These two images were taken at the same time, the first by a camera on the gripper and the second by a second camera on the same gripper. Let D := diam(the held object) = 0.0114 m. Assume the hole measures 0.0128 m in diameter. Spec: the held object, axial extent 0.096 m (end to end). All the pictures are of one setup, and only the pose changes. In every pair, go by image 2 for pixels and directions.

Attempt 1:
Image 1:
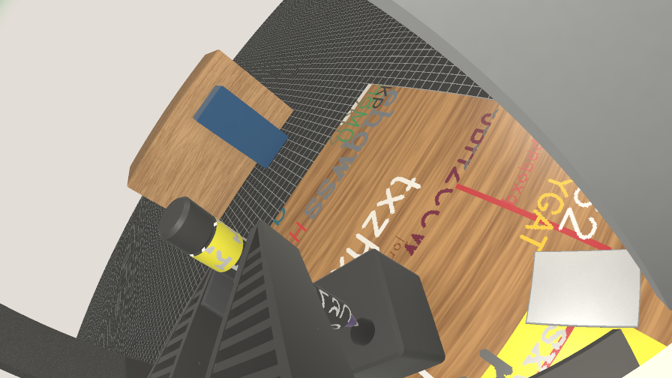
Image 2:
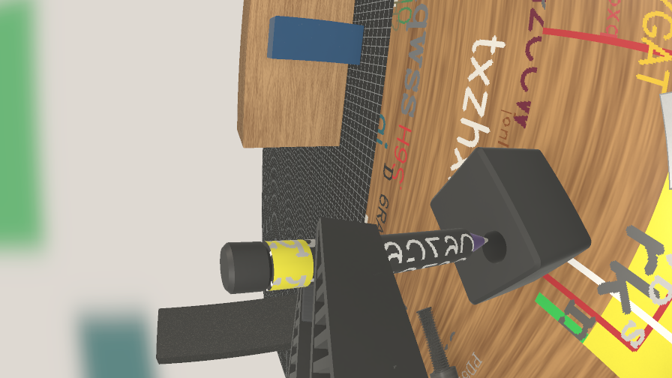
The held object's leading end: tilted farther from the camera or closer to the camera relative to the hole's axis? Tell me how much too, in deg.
Farther, 10.6°
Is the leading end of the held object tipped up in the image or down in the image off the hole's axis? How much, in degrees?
Down, 1.7°
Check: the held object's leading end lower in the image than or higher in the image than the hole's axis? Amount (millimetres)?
Higher, 3 mm

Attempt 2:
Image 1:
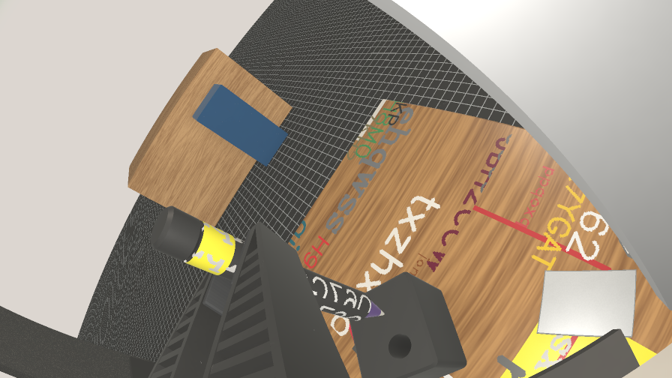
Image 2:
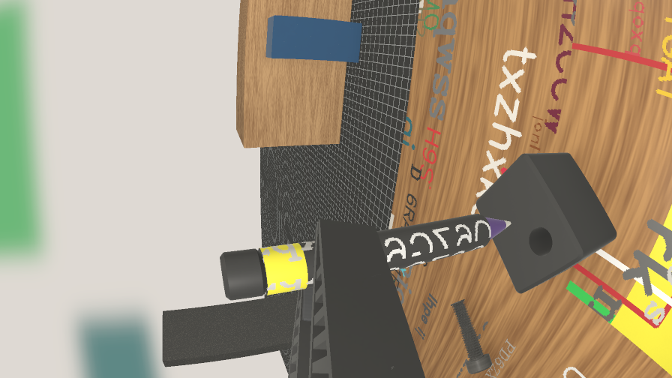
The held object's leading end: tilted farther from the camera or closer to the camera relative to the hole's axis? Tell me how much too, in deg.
0.0°
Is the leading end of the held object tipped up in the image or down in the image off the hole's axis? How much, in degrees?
0.0°
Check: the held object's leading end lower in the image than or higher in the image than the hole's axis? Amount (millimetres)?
Higher, 11 mm

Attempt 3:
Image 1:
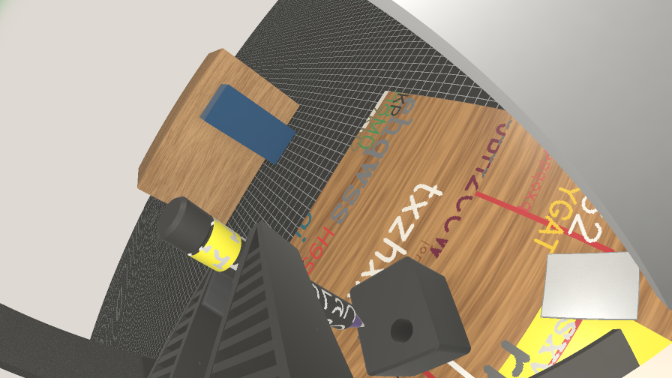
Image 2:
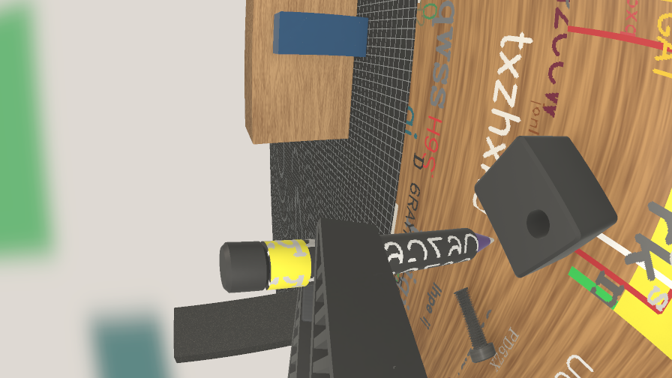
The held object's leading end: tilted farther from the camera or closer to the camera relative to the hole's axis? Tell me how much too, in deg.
Farther, 10.2°
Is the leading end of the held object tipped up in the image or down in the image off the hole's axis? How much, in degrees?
Down, 4.0°
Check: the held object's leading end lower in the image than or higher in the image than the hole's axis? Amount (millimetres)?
Lower, 1 mm
